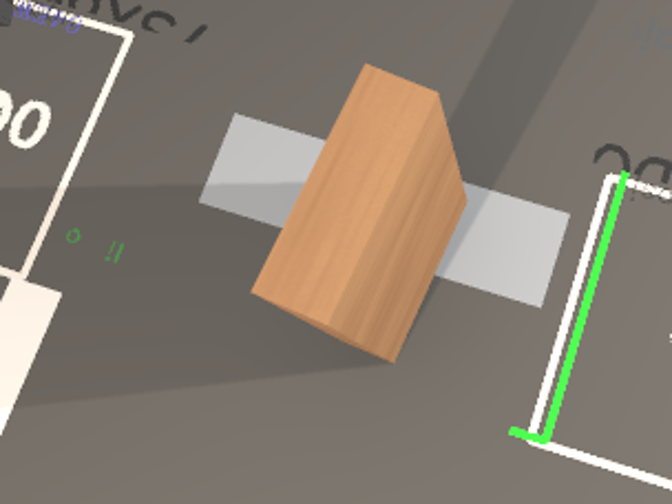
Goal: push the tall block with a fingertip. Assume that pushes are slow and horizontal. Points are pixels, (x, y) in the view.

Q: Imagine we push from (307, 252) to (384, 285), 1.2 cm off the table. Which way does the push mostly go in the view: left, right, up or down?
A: right

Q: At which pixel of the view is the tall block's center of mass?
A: (381, 237)

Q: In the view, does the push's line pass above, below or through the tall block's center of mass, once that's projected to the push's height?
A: Below it

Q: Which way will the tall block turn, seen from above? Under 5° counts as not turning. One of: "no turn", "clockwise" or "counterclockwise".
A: counterclockwise
